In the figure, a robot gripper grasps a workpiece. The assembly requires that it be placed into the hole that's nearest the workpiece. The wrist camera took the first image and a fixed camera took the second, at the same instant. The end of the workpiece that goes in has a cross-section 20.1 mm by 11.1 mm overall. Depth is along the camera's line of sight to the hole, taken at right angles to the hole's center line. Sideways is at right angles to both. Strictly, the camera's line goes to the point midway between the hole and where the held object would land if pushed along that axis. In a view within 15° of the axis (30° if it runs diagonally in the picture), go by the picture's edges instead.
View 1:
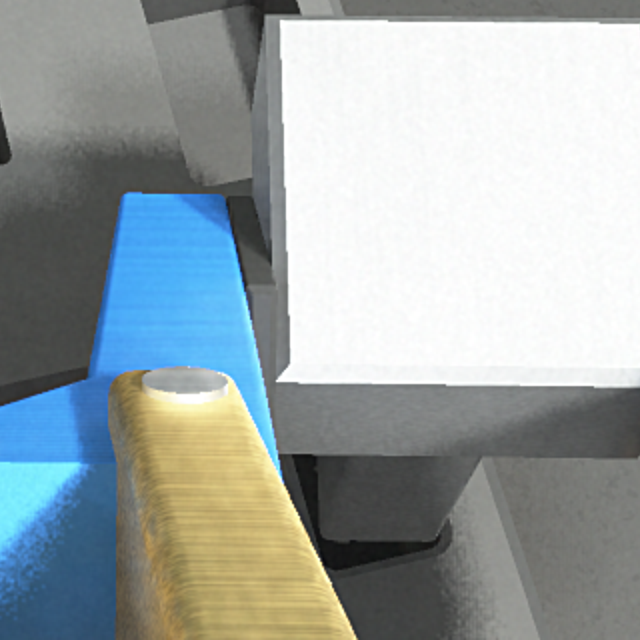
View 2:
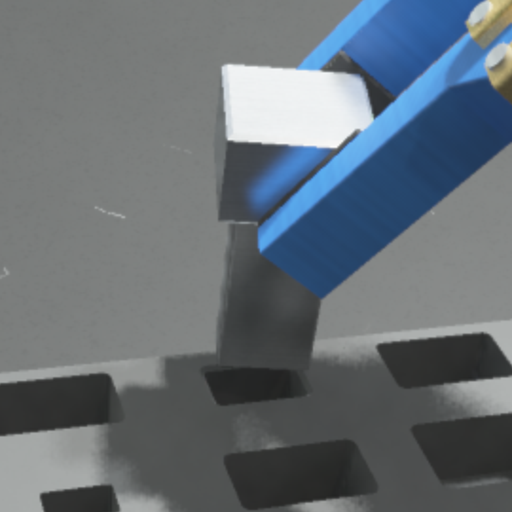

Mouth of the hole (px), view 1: (355, 453)
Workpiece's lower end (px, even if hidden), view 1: (372, 439)
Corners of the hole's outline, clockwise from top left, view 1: (268, 367), (382, 341), (446, 543), (326, 571)
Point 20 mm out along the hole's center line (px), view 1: (382, 390)
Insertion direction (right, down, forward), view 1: [0.00, 0.46, 0.89]
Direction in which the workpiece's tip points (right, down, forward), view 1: [0.02, 0.46, 0.89]
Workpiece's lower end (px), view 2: (261, 355)
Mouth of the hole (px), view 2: (256, 380)
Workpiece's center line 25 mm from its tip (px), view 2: (275, 261)
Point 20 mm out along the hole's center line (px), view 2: (266, 306)
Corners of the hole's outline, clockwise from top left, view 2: (202, 368), (292, 359), (310, 392), (218, 403)
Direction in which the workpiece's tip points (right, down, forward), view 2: [-0.10, 0.74, 0.67]
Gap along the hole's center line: 6 mm
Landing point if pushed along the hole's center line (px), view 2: (258, 378)
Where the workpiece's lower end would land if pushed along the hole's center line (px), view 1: (364, 458)

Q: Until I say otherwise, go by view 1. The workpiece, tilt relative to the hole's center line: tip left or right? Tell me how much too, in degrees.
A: 1° right

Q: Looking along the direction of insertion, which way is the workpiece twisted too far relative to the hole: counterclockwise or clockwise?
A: clockwise

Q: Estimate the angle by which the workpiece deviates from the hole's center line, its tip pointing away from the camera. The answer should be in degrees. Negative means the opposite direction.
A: 1

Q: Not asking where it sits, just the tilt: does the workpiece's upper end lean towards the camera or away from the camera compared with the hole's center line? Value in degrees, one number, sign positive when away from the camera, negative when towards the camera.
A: -1
